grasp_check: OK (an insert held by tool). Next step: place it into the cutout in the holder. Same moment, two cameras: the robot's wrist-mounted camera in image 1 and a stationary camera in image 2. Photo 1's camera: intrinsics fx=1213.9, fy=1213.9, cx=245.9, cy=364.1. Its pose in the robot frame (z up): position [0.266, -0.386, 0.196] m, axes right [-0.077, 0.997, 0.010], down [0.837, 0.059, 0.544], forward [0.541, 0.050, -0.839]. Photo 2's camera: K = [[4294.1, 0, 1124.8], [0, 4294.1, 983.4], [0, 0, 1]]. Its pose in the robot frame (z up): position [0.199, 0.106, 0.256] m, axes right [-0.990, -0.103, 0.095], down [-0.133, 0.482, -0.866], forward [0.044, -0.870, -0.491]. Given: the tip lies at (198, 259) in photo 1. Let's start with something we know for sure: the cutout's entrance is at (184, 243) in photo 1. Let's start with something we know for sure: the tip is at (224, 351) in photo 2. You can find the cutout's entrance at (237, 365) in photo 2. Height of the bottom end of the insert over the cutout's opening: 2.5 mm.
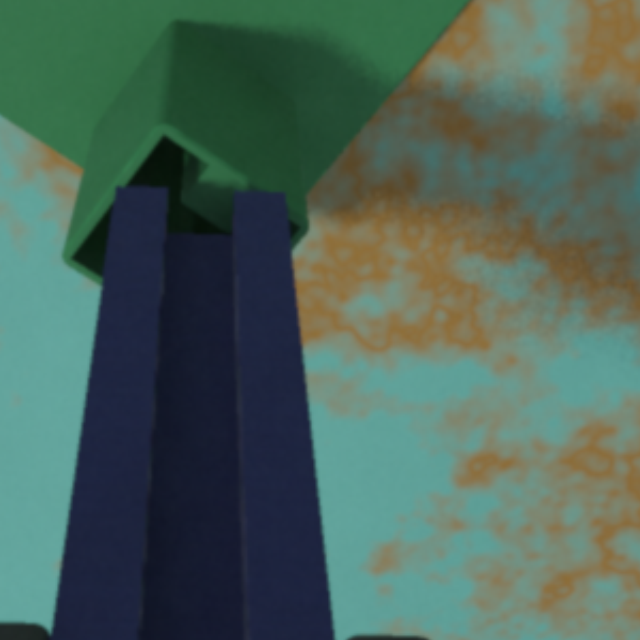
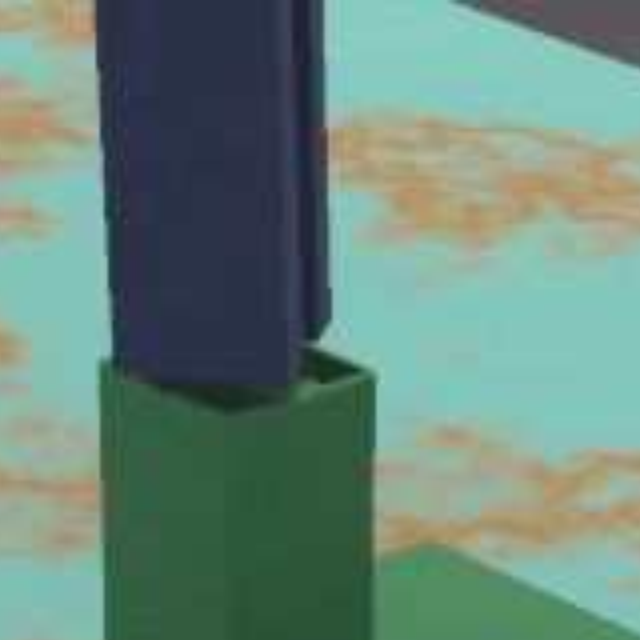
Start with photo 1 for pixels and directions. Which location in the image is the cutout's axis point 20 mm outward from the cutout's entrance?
(179, 318)
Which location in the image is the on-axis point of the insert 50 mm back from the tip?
(194, 505)
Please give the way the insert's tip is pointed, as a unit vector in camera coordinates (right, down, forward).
[-0.02, -0.56, 0.82]
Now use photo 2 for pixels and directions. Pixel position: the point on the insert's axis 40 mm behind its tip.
(212, 38)
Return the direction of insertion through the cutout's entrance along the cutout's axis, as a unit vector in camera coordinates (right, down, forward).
[-0.09, 0.87, 0.49]
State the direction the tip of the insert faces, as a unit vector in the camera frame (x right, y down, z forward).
[-0.07, 0.86, 0.50]
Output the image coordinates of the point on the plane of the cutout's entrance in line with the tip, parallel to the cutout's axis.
(224, 370)
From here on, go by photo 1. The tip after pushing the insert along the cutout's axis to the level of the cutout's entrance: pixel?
(198, 251)
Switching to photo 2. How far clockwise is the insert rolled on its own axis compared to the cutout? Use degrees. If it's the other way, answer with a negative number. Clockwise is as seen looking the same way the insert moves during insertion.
-33.7
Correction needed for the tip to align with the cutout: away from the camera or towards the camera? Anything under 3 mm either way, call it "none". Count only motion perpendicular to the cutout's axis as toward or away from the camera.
none
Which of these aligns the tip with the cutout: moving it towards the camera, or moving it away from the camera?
Away
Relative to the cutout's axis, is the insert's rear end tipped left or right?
Left
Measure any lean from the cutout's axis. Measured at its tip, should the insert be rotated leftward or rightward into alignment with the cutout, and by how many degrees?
Leftward, 1.6°
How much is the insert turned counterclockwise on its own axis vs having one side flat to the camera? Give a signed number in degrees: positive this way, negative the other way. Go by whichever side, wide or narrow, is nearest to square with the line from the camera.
-15.6
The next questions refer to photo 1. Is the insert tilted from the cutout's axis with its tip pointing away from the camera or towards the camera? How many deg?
Towards, 1.4 deg
